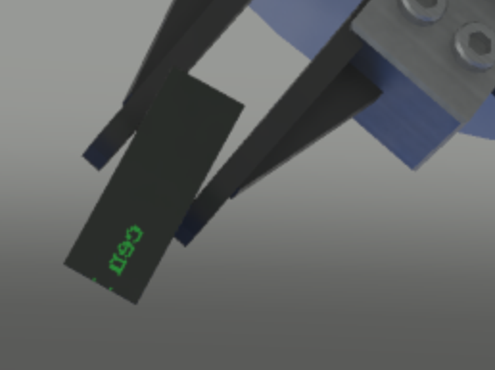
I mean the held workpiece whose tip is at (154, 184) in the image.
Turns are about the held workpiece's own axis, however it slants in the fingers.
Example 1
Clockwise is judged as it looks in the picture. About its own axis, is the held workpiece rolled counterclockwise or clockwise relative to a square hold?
Counterclockwise
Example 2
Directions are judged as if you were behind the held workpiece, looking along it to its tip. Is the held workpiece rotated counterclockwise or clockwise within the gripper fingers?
Clockwise
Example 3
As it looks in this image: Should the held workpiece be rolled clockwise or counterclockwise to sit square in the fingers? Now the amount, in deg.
12 degrees clockwise
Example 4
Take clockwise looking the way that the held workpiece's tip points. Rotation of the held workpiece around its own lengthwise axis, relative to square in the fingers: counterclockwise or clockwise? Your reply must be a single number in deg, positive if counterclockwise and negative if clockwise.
-12
